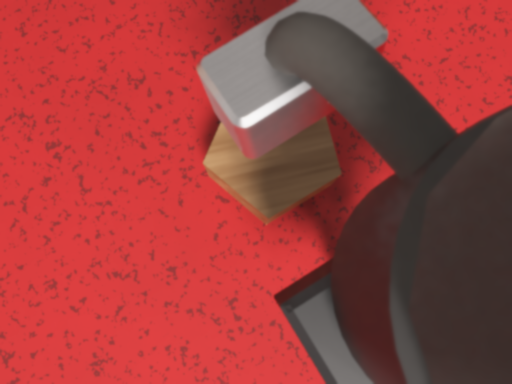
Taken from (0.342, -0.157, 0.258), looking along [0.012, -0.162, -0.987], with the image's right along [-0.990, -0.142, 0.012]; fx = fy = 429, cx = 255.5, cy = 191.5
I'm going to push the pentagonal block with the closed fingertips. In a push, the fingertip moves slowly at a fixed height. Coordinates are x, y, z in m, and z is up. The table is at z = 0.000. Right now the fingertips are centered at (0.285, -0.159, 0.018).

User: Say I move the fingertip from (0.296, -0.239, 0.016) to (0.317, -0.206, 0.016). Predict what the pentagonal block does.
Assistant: It slides, and turns clockwise by about 35° (seen from above).
